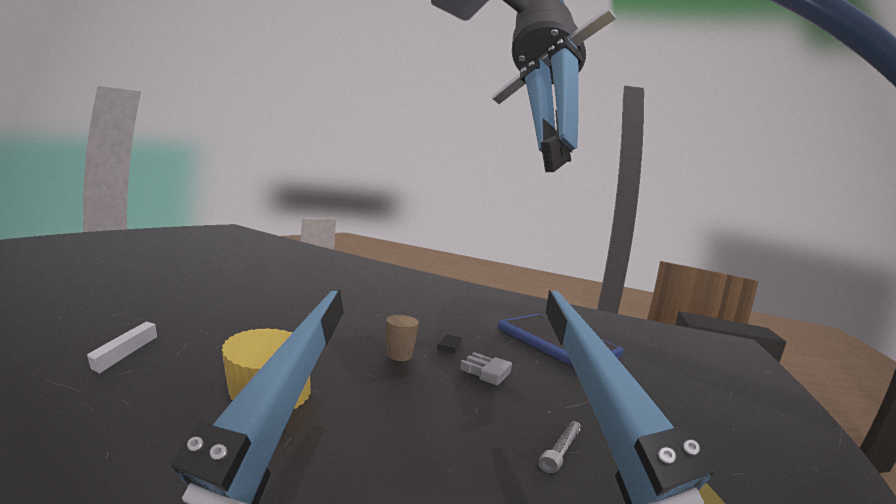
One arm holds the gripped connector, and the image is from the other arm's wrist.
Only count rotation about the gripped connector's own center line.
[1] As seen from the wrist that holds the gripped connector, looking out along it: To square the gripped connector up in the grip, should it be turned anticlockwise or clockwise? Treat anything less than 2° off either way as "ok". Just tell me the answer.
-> clockwise

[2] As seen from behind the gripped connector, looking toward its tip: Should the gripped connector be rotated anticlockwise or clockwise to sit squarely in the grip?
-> clockwise
